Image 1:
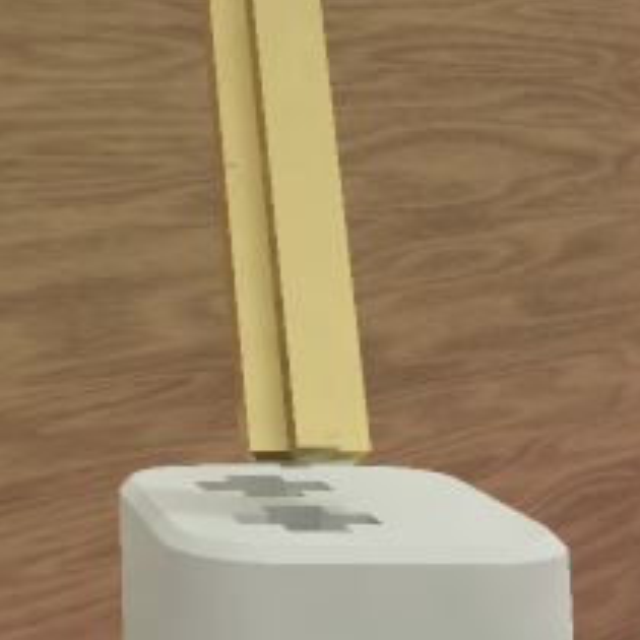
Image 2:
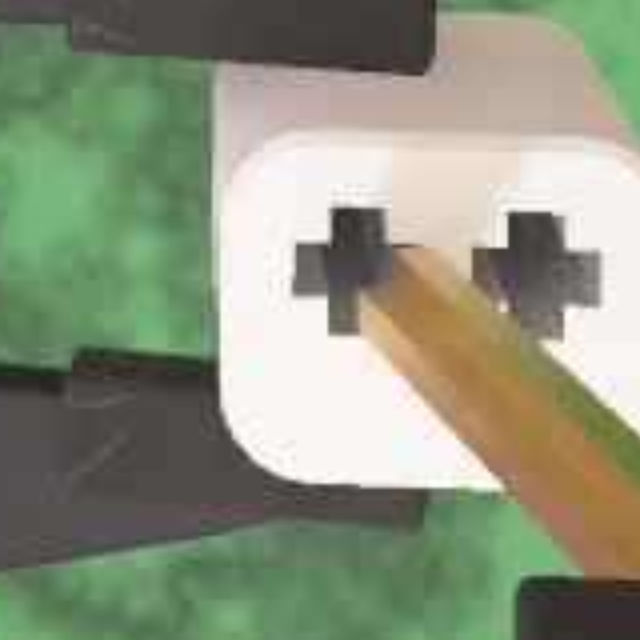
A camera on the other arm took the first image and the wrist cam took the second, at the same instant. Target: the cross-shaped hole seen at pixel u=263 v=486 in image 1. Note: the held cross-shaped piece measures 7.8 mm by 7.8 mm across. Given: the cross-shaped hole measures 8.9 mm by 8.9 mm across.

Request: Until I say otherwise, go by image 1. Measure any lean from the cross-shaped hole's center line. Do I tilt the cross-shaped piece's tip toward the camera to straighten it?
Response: No.
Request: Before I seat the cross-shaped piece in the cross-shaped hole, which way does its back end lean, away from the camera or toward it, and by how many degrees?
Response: Away from the camera, by 14.1 degrees.
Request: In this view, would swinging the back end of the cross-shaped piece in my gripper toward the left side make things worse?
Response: Yes
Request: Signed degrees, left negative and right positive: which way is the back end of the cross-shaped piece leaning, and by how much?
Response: -3.4°
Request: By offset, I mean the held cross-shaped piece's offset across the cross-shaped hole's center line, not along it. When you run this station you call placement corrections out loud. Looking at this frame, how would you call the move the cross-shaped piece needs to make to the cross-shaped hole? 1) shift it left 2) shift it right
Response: 1
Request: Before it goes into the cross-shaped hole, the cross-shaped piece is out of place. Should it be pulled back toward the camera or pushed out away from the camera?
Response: Pushed out
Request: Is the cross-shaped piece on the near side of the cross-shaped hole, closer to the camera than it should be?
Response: Yes
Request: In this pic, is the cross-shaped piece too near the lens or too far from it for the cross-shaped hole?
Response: Too near
